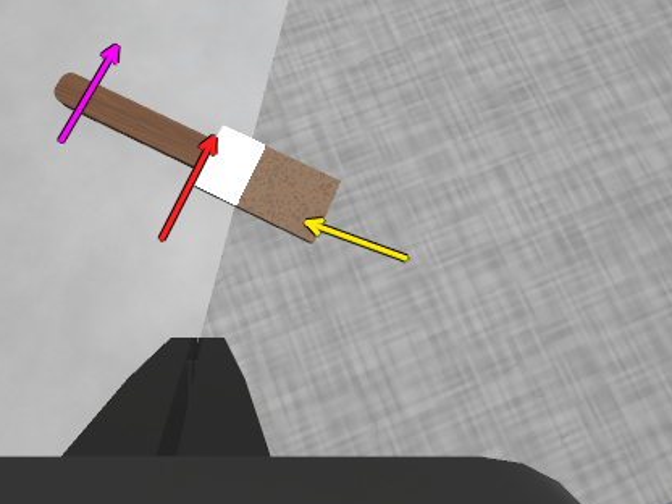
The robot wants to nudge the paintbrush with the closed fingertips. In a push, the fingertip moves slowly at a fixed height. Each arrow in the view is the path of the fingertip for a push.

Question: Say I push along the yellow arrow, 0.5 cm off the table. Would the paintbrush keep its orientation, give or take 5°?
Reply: Yes
